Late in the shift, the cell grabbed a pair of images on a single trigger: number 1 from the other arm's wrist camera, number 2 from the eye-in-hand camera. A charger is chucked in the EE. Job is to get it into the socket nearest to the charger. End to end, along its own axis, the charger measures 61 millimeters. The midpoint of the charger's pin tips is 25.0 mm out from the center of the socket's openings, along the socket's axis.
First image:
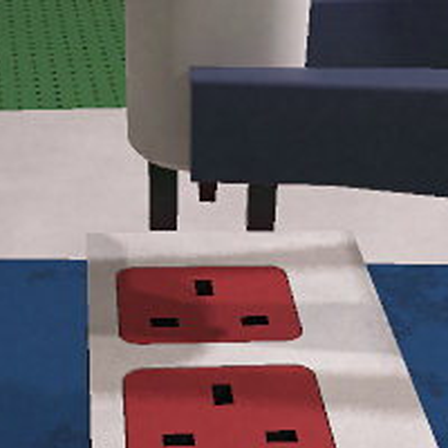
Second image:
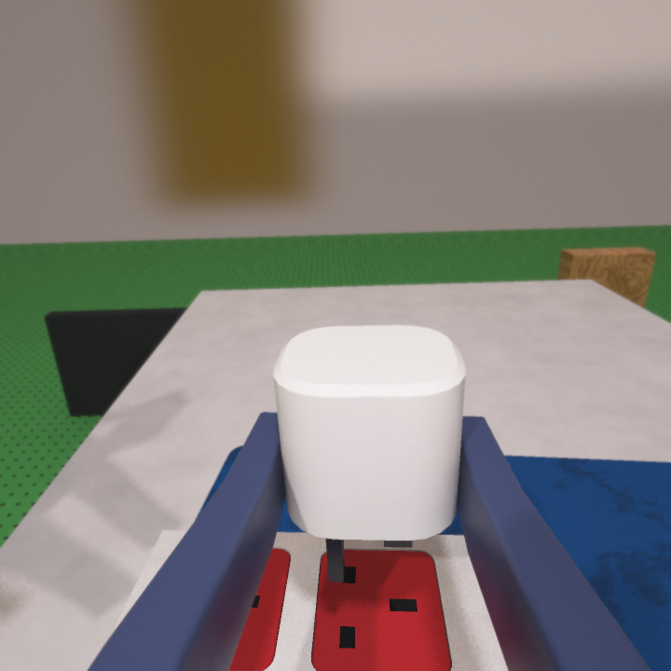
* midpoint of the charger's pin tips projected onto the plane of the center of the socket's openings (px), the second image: (371,604)
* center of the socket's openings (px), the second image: (378,604)
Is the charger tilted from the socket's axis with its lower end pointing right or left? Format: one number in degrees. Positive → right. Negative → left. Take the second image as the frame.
1
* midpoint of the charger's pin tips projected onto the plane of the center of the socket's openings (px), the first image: (207,306)
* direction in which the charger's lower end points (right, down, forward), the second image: [0.04, 0.92, 0.39]
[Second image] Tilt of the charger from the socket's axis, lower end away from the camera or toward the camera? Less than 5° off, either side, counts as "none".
none
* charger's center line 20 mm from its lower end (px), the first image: (211,123)
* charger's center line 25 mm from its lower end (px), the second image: (370,473)
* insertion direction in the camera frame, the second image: [0.03, 0.93, 0.38]
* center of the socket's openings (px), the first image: (206,302)
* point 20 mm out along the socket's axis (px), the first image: (207,226)
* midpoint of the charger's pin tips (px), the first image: (208,209)
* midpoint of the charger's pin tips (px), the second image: (371,542)
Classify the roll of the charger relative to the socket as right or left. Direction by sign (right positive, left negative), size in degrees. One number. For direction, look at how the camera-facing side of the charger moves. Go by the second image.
-1
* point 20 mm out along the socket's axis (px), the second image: (379,555)
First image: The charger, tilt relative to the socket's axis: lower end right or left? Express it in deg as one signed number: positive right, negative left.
-1
